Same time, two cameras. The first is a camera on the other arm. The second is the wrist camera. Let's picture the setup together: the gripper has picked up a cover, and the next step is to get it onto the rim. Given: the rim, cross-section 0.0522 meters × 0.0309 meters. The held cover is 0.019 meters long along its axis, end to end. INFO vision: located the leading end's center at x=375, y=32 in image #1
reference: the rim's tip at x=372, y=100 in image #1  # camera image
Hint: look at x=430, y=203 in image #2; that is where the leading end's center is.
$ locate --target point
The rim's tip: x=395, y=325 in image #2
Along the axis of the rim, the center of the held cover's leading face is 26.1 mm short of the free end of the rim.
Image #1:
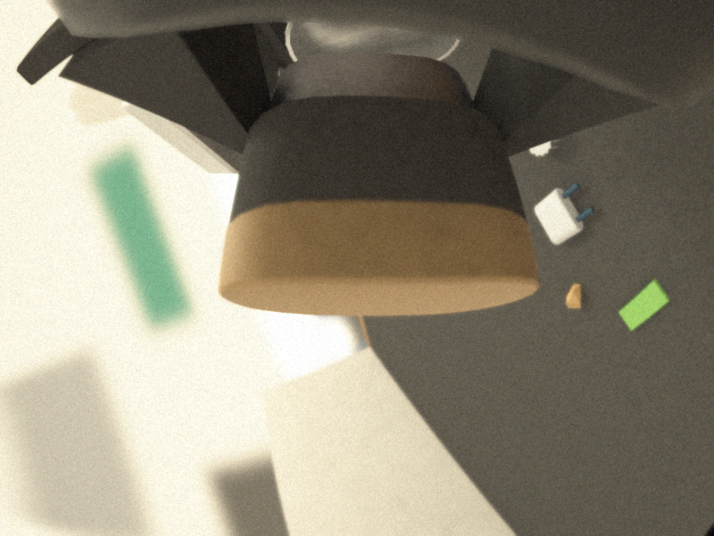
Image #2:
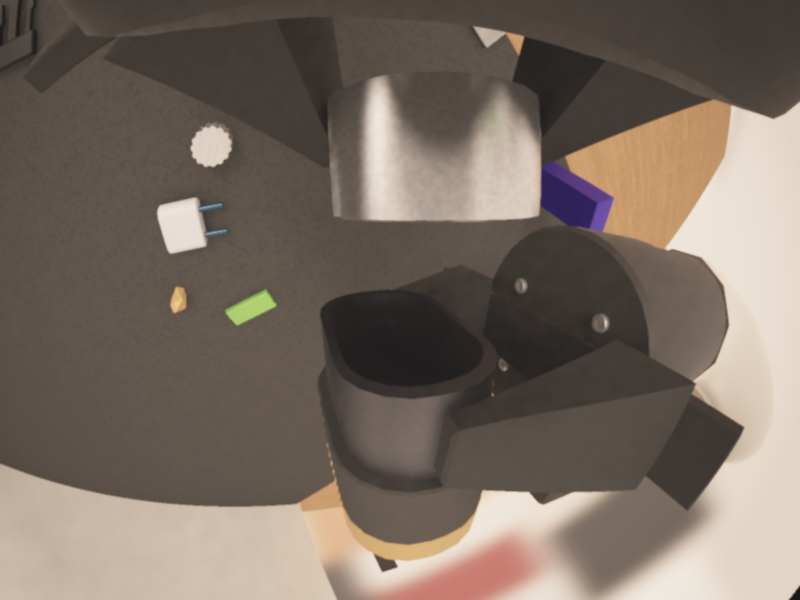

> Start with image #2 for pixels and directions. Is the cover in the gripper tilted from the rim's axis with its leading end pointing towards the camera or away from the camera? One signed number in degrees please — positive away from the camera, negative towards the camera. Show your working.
If it were straight, the cover would be seen about 88° from end-on
It's seen about 85° from end-on
Its tail end leans 88 - 85 = 3° towards the camera, so its leading end points away from the camera
=> +3
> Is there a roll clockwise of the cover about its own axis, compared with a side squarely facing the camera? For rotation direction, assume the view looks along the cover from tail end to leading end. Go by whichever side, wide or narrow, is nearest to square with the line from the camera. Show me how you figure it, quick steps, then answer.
Across its leading end, its midline runs from x=346, y=206 to x=510, y=204
Square to the camera, that would run from x=348, y=206 to x=512, y=205
So it's rolled about 5° counterclockwise
=> no
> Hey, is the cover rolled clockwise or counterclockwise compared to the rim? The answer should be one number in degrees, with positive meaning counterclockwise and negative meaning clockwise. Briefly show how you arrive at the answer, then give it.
Across its leading end, its midline runs from x=346, y=206 to x=510, y=204
Matched to the rim, that would run from x=346, y=209 to x=498, y=202
So it's rolled about 20° clockwise
=> -20
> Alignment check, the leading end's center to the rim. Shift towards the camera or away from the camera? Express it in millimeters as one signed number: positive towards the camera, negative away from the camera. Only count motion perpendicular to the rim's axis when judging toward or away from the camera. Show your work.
Image #2: leading end at x=430, y=203, rim at x=395, y=325
Image #1: leading end at x=375, y=32, rim at x=372, y=100
Let g be the gap along the axis, d the offset away from image #2's camera, and s the offset to the right in image #2
s ≈ 7.3 mm
In image #2 it looks 25.6 mm out along the axis: 0.91 g + 0.42 d - 0.02 s = 25.6
In image #1 it looks 2.8 mm across the axis (right is positive): 0.96 d - 0.26 s = 2.8
Solving: g = 26.0 mm, d = 4.9 mm
=> +4.9
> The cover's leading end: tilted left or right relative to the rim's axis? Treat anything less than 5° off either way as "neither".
neither
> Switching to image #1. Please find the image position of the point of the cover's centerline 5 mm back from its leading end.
x=373, y=26
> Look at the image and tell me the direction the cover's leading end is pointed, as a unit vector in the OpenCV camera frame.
[0.03, 0.94, -0.34]
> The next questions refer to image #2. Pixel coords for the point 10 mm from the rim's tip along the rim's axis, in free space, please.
x=395, y=282
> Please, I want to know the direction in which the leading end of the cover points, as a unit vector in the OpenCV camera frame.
[0.04, 0.93, 0.35]
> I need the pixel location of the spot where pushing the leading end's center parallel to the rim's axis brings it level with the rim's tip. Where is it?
x=428, y=317
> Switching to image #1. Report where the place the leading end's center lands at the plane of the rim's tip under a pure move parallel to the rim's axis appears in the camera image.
x=381, y=75
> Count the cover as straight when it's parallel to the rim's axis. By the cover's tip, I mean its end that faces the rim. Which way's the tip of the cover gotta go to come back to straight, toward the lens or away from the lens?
Away
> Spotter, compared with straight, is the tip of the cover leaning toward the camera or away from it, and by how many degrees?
Toward the camera, 2°
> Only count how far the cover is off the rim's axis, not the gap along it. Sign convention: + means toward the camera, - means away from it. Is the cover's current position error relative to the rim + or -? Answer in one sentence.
The error is +.
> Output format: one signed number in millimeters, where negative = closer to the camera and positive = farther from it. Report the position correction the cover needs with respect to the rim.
8.3
